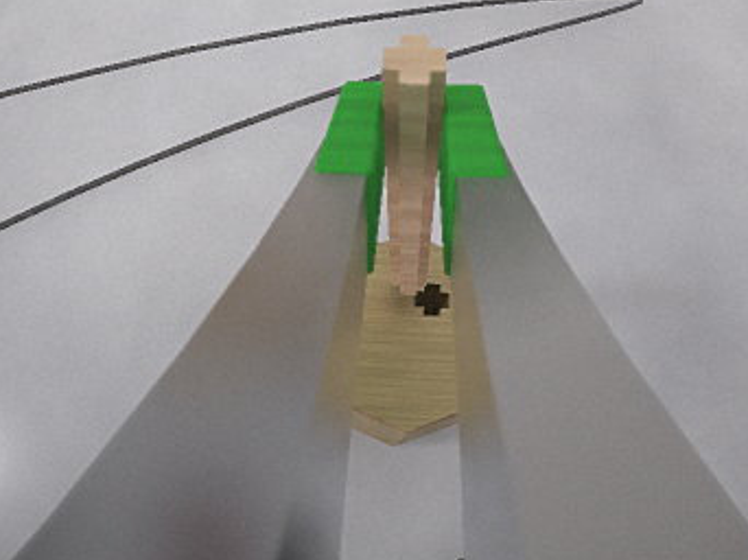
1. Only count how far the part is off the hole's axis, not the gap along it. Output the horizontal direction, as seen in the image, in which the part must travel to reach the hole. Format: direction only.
right
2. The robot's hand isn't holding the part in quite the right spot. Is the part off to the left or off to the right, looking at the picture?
It's off to the left.
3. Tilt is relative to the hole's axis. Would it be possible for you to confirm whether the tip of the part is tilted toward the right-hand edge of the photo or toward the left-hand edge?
It is tilted toward the right-hand edge.
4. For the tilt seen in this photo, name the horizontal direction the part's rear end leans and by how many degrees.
Left, 5°
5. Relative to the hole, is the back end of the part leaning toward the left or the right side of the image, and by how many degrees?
Toward the left side, 5 degrees
